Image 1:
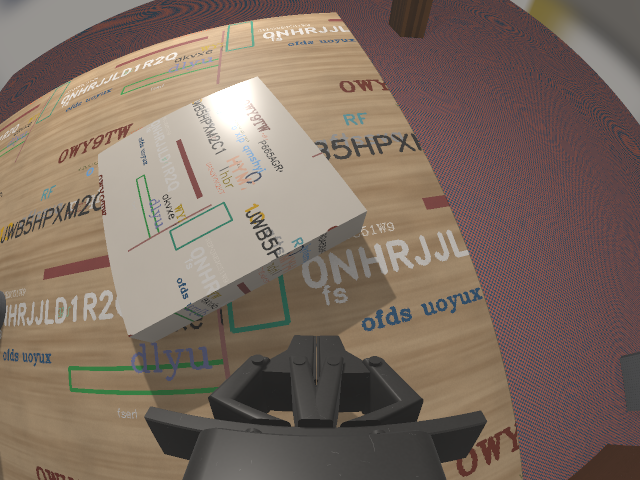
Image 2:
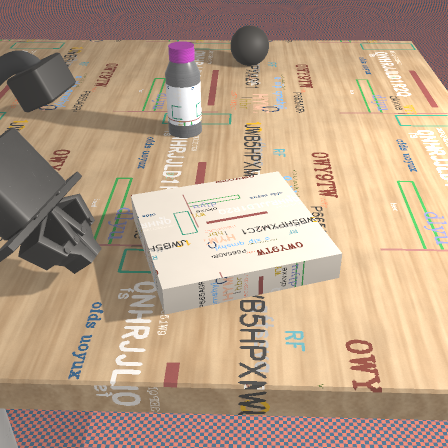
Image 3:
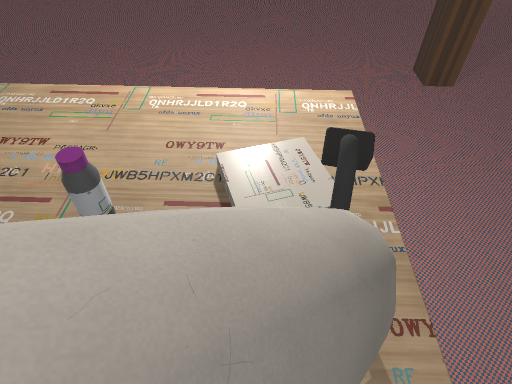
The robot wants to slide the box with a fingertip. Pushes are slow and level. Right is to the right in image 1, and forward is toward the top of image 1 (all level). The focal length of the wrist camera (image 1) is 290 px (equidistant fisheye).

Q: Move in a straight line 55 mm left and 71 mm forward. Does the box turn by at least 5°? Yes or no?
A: No
